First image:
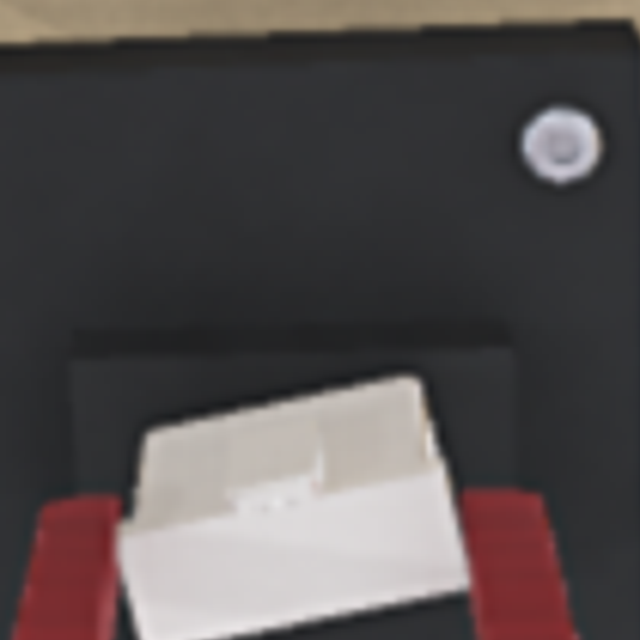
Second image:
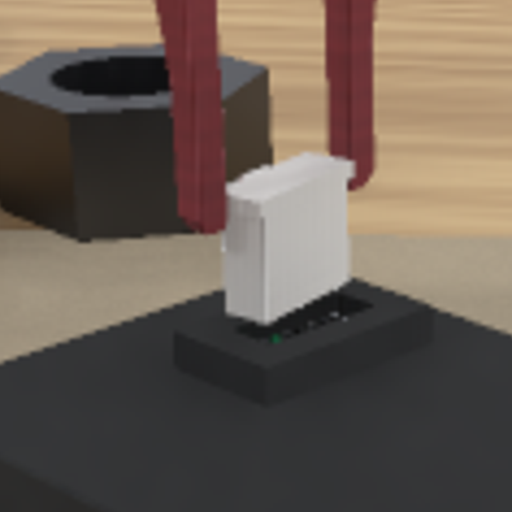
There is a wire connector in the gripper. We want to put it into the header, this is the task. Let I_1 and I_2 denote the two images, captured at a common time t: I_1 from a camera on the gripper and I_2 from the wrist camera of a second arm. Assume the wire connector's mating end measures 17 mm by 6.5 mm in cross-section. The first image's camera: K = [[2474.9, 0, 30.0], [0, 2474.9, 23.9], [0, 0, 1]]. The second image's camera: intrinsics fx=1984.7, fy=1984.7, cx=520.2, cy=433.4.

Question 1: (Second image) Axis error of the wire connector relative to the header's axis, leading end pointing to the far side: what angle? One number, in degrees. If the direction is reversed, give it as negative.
0
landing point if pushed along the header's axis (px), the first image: (291, 439)
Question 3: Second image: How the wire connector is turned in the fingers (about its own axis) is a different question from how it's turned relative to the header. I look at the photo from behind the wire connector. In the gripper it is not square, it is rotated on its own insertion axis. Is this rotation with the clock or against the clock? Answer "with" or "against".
against
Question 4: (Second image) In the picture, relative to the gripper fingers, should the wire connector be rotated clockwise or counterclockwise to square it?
It should be rotated clockwise.
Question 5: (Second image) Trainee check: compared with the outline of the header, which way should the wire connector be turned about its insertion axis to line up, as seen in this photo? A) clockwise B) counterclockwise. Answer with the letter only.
A
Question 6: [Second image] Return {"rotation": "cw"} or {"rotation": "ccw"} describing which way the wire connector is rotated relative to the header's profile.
{"rotation": "ccw"}
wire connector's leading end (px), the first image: (291, 451)
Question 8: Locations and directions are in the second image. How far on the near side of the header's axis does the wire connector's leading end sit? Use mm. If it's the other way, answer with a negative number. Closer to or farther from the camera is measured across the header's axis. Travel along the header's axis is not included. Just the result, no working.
-2
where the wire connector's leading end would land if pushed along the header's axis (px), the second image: (289, 312)
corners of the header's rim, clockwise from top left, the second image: (230, 329), (337, 291), (376, 305), (269, 345)
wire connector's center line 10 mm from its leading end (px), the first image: (291, 521)
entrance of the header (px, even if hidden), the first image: (294, 479)
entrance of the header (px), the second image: (304, 317)
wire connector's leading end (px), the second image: (288, 298)
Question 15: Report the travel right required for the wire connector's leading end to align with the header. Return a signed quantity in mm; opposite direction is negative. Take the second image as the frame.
2
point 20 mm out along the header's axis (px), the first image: (295, 631)
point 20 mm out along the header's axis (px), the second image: (298, 156)
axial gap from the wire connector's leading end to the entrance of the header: 2 mm
